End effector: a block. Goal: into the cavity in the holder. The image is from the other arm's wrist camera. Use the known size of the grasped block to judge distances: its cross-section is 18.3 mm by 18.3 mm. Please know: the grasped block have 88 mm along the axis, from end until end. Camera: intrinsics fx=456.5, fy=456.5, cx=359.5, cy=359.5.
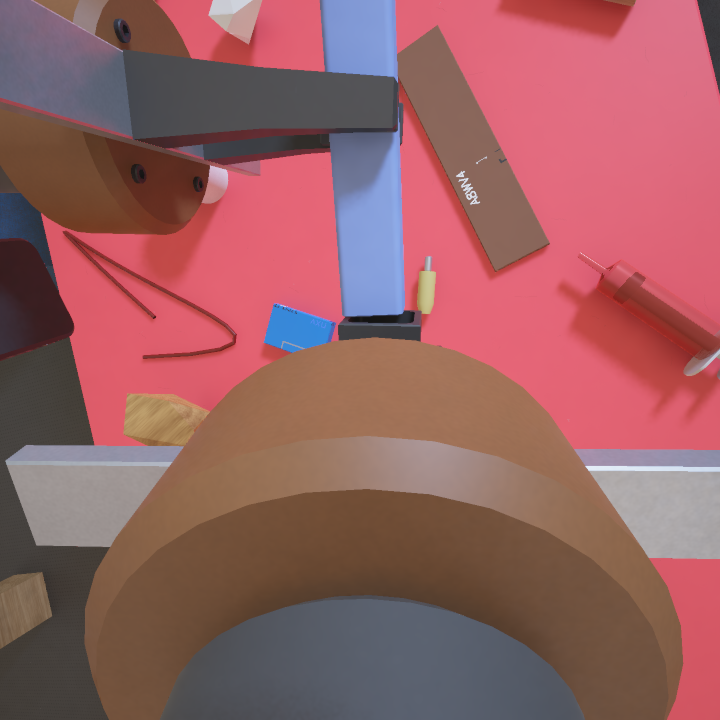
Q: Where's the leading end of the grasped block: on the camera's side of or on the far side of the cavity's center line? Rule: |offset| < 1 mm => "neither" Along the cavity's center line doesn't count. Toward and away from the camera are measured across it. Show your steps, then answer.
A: Tip at x=374, y=310, cavity at x=382, y=316
Gap along the axis ≈ 1.2 mm
Pushed straight in, it lands at x=374, y=314
Its miss has a component of 1.8 px away from the camera
Scale that way ≈ 0.61 px/mm
Offset = 1.8 / 0.61 = 3.0 mm
Final answer: Far side

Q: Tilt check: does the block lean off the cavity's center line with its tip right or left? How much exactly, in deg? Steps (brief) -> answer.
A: Tip at x=374, y=310
50 mm back along its center line: x=365, y=135
If it were straight, that would be at x=374, y=135
The difference has a component of 8.4 px left
At about 3.55 px/mm, that's 8.4 / 3.55 = 2.4 mm
Its tail end leans asin(2.4 / 50) = 3° that way, so its tip points right
Final answer: Right, 3 degrees

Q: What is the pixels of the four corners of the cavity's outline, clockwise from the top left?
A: x=356, y=310, x=415, y=311, x=413, y=323, x=346, y=322

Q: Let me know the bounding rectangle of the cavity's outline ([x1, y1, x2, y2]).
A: [346, 310, 415, 323]

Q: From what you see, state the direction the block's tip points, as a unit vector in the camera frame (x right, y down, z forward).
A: [0.06, 0.96, 0.28]
